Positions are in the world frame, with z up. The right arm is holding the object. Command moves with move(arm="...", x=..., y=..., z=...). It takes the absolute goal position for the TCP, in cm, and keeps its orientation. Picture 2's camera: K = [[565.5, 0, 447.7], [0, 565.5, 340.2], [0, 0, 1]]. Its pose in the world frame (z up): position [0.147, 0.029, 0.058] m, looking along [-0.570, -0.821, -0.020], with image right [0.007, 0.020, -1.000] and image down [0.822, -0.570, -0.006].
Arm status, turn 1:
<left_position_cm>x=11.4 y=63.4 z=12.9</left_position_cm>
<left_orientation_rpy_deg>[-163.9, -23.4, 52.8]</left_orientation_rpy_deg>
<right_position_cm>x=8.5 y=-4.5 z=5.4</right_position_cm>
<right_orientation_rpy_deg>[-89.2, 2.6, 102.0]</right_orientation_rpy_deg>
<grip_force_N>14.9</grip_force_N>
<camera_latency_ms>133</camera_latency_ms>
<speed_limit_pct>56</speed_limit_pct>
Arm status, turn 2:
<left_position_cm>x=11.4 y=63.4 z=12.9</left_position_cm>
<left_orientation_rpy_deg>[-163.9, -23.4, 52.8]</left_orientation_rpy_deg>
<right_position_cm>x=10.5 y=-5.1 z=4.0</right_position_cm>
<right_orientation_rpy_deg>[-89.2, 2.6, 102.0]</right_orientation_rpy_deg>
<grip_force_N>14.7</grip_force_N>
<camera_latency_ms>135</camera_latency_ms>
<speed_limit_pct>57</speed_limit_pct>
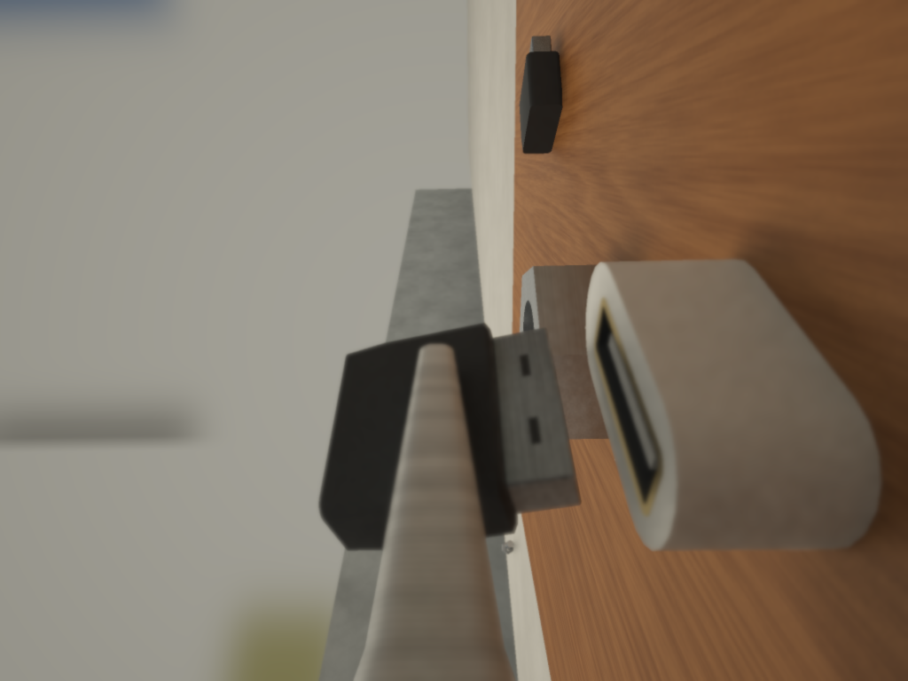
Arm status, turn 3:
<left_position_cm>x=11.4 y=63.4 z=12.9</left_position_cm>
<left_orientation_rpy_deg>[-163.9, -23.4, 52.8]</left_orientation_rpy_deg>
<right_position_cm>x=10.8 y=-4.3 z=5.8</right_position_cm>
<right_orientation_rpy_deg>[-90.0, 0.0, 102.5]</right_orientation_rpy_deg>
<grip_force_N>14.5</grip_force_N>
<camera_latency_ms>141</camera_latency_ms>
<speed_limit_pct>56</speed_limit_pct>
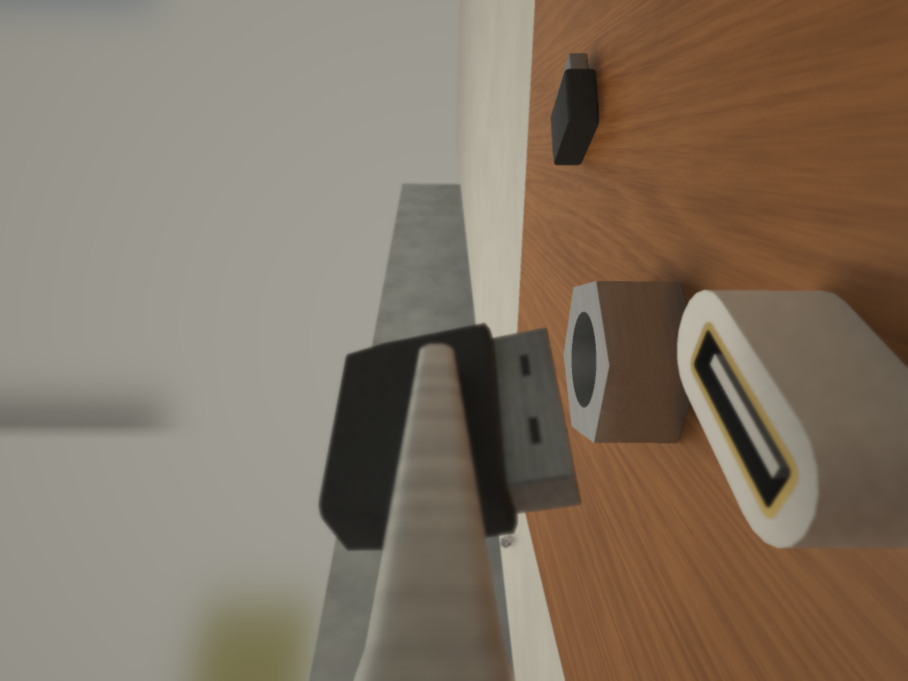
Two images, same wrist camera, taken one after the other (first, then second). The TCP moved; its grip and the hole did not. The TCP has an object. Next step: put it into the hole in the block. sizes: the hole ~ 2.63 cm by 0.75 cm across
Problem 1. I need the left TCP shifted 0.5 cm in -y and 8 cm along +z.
move(arm="left", x=11.4, y=62.9, z=20.9)

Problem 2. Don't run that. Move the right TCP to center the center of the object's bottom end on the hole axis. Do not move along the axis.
move(arm="right", x=10.8, y=-4.3, z=5.8)
